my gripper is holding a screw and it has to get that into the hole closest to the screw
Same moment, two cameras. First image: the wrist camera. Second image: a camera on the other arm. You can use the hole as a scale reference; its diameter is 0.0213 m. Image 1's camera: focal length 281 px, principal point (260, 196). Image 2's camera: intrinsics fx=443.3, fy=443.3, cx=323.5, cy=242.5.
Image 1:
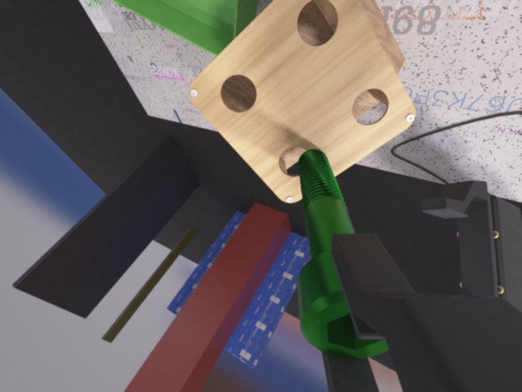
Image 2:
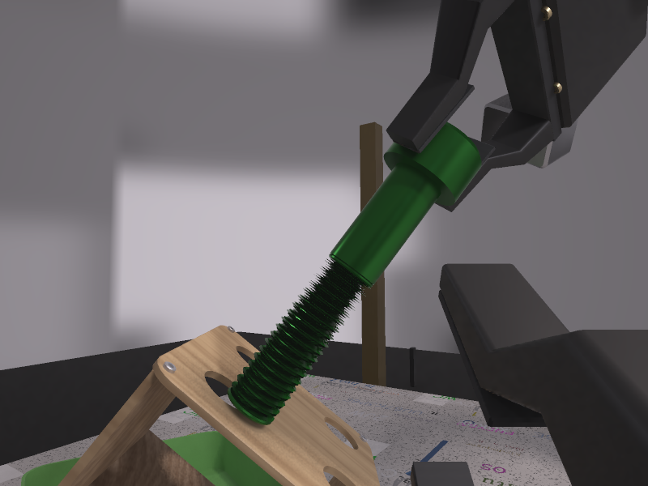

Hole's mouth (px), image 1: (294, 162)
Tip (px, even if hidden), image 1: (312, 162)
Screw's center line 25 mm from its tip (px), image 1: (317, 180)
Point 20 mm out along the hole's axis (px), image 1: (297, 175)
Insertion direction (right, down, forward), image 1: [0.02, -0.49, 0.87]
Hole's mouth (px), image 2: (228, 390)
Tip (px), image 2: (248, 407)
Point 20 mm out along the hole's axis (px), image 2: (262, 347)
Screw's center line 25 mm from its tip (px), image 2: (291, 349)
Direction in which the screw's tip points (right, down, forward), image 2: [-0.60, 0.80, -0.06]
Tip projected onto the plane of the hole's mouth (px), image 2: (244, 412)
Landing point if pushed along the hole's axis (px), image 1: (312, 161)
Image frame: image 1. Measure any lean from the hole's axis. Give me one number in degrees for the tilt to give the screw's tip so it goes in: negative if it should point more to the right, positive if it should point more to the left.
+2°
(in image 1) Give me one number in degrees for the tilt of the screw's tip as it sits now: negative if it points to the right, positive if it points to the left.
-2°
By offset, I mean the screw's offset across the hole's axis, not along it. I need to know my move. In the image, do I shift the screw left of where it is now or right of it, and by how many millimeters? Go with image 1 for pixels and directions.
Left of it, 11 mm
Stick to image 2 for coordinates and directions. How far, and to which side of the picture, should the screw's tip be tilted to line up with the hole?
2° to the left
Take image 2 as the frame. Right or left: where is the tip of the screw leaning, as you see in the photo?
right
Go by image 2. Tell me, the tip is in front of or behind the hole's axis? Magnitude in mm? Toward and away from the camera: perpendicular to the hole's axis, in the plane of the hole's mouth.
6 mm in front
